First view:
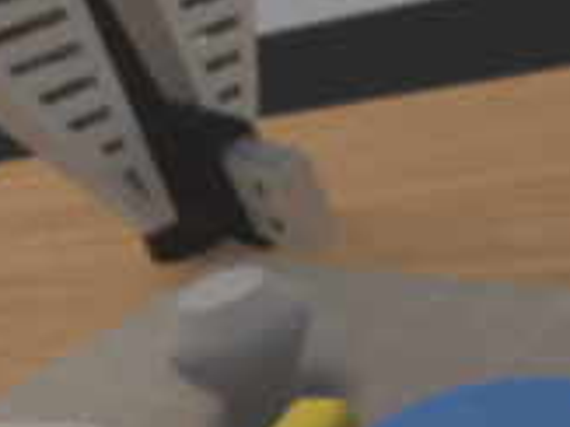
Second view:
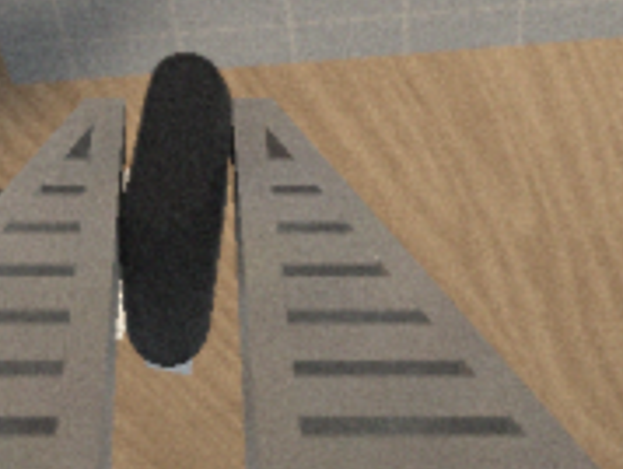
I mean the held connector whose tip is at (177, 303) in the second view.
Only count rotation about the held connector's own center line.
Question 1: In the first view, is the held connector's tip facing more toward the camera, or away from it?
Toward
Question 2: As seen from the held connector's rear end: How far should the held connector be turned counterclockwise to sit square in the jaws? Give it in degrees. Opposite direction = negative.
10
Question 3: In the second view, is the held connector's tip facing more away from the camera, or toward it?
Away
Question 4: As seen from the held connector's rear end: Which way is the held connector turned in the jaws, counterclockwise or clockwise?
Clockwise
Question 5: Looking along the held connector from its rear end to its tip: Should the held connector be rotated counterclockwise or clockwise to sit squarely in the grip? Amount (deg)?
10 degrees counterclockwise
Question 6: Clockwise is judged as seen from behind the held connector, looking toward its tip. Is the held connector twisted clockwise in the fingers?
Yes
